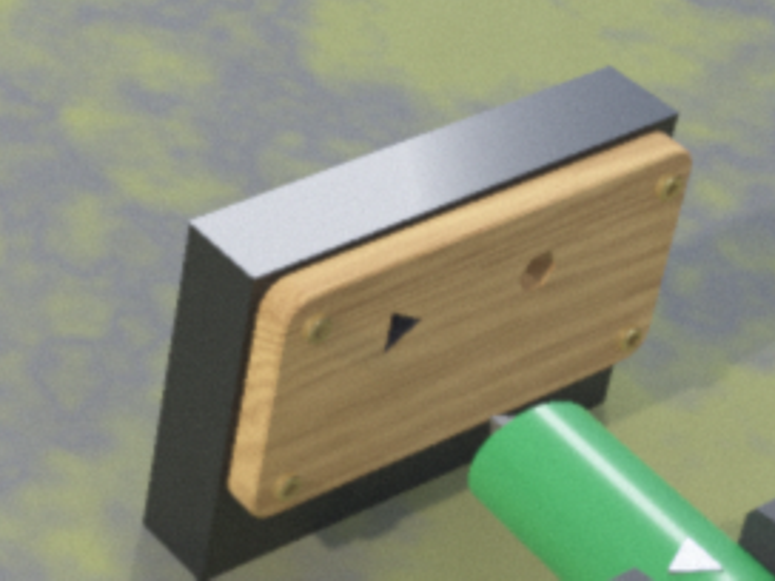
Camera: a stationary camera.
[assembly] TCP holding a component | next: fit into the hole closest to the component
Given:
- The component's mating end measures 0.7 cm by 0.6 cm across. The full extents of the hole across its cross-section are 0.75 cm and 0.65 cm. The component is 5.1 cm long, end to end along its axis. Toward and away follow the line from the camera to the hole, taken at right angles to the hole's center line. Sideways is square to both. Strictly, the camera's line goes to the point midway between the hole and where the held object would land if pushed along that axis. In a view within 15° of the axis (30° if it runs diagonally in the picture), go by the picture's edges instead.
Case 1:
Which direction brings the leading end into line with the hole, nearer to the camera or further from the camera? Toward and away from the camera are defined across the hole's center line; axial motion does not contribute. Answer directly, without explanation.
further

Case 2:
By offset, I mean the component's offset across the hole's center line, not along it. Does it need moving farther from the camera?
Yes.

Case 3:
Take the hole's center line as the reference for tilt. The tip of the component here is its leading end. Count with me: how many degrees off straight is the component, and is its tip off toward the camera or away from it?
10 degrees, away from the camera.

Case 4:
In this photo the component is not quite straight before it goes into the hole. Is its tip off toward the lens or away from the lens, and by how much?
Away from the lens, 10°

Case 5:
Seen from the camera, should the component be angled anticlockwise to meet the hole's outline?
No

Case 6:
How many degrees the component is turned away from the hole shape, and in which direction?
11° counterclockwise
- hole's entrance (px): (399, 328)
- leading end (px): (504, 429)
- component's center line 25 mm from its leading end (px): (634, 550)
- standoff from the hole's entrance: 23 mm
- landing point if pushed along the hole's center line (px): (377, 322)
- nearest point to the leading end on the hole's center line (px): (525, 435)
